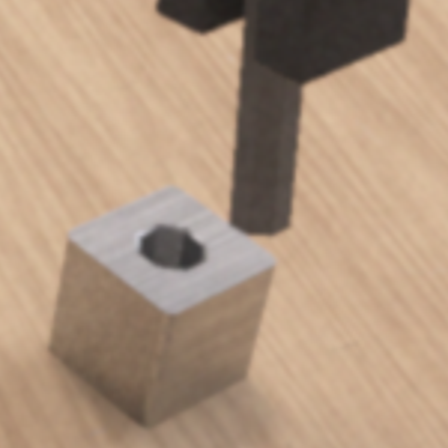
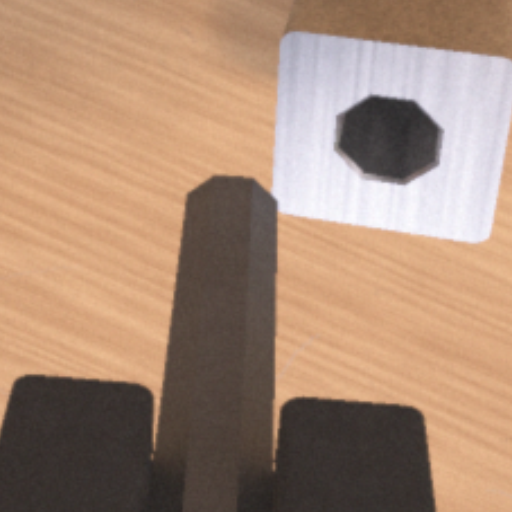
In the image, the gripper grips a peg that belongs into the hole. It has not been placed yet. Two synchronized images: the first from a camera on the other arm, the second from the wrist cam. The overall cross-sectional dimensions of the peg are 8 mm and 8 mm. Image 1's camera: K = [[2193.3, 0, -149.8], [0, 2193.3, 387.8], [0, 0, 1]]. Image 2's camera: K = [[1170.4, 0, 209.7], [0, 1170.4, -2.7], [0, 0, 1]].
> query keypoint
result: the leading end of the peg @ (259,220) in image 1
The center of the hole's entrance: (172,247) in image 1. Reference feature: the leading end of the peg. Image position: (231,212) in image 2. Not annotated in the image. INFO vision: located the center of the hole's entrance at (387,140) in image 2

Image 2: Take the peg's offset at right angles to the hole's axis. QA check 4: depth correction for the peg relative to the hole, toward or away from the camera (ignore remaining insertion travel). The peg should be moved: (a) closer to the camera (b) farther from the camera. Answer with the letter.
a

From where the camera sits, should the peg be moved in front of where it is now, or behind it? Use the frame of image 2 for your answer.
in front

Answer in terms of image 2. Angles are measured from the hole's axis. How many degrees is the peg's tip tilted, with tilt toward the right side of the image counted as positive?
-8.5°

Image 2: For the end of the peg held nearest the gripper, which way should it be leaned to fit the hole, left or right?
left

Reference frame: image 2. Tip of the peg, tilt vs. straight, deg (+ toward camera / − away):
-2.1°

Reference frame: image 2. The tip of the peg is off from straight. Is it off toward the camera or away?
away
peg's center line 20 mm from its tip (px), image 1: (270,85)
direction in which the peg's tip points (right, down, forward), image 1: [0.04, 0.81, 0.58]
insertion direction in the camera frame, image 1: [-0.07, 0.74, 0.66]
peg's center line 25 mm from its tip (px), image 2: (214,442)
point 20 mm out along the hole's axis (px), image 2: (367,287)
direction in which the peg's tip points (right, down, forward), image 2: [0.06, -0.48, 0.87]
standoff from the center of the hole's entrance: 12.5 mm
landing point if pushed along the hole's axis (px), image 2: (256,130)
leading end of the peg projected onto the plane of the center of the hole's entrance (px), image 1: (241,293)
